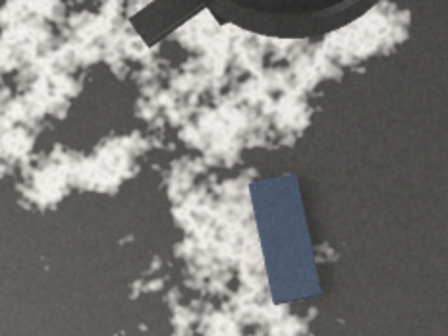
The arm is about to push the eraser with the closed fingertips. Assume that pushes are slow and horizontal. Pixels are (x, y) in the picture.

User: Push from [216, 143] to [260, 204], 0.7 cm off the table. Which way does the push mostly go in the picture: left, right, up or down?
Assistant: down

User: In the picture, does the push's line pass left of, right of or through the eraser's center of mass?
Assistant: Through it

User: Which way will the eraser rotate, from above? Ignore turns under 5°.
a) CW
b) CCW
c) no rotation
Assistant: c
